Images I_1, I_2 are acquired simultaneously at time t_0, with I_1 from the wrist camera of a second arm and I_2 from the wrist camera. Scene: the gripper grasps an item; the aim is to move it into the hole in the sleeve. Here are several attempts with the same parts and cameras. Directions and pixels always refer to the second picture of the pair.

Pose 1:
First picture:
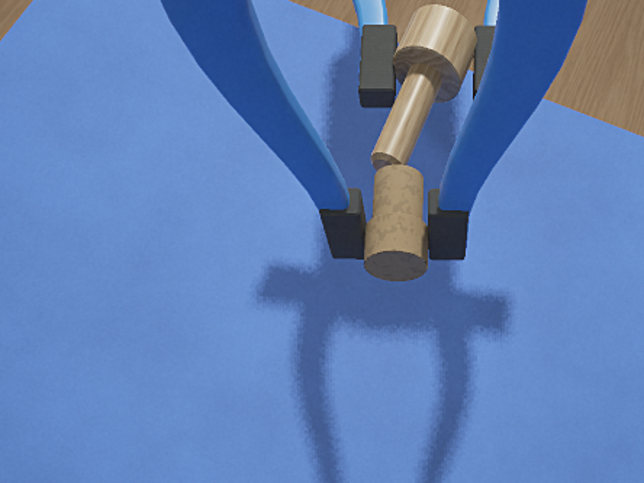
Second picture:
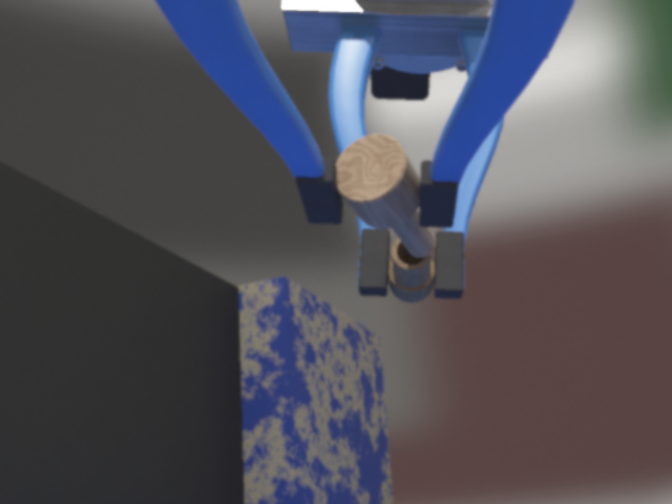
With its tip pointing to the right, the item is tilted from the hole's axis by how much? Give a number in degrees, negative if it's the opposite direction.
19

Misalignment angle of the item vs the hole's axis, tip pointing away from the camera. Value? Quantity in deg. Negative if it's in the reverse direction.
0

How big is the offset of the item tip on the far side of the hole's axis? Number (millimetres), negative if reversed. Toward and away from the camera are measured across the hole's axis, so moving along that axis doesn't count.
0.7

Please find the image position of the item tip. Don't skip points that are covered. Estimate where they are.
(422, 245)

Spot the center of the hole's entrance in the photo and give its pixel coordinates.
(411, 251)

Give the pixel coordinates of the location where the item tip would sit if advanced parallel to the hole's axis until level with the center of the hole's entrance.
(422, 249)

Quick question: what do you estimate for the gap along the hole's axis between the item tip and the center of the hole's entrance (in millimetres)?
2.7

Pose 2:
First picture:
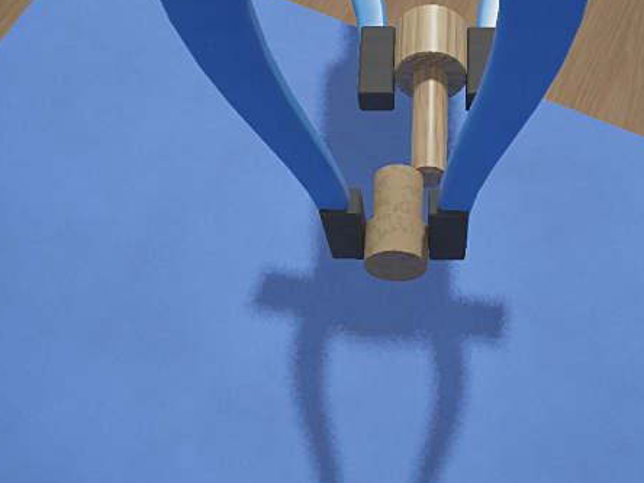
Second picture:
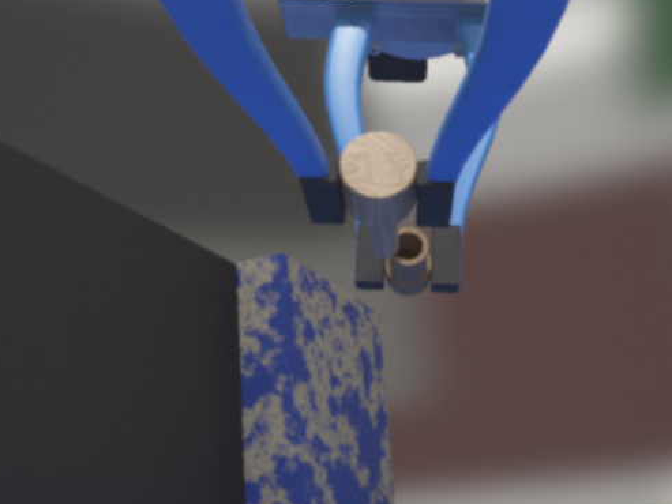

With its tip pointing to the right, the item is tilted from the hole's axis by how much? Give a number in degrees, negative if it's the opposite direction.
0

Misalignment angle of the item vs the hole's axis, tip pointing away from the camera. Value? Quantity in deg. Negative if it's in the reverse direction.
-3

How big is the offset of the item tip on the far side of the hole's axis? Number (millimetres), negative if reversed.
-0.3

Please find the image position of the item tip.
(383, 247)

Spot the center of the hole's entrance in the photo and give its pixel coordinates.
(408, 245)

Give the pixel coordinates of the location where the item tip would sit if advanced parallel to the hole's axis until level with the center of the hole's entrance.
(383, 247)

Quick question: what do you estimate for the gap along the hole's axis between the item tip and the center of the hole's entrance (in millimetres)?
0.5
